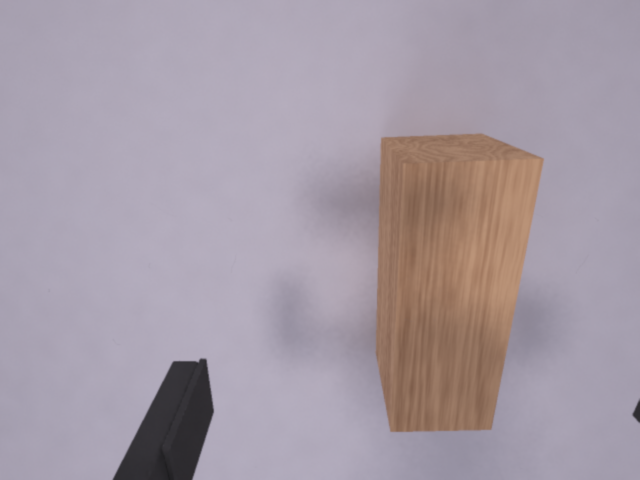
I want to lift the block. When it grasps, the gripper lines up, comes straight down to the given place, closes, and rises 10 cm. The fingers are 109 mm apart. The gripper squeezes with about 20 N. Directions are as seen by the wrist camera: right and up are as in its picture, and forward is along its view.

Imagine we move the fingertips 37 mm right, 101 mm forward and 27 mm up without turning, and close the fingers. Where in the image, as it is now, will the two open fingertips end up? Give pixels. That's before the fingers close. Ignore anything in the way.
[337, 258] and [549, 259]

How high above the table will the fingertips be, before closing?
38 mm

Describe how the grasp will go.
It's held firmly, and lifts cleanly.

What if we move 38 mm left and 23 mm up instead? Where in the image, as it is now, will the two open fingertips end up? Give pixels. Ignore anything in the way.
[59, 294] and [490, 297]

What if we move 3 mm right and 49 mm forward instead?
[255, 336] and [542, 338]

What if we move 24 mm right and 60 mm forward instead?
[311, 329] and [578, 331]
